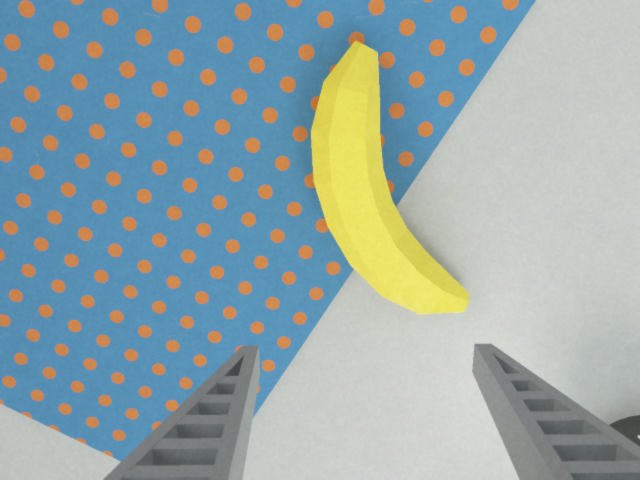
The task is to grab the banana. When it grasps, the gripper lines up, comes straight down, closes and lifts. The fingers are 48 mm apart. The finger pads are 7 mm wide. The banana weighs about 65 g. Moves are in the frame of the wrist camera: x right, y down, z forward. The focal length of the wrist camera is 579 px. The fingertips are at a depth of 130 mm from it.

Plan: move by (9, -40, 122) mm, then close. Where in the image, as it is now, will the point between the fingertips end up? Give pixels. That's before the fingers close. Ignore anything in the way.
(363, 208)

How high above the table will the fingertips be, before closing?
23 mm

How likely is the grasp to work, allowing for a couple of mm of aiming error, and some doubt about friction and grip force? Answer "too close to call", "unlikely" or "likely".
unlikely

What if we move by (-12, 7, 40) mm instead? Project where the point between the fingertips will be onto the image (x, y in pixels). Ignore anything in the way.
(314, 353)

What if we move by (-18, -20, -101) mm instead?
(162, 371)

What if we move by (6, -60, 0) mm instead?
(391, 92)
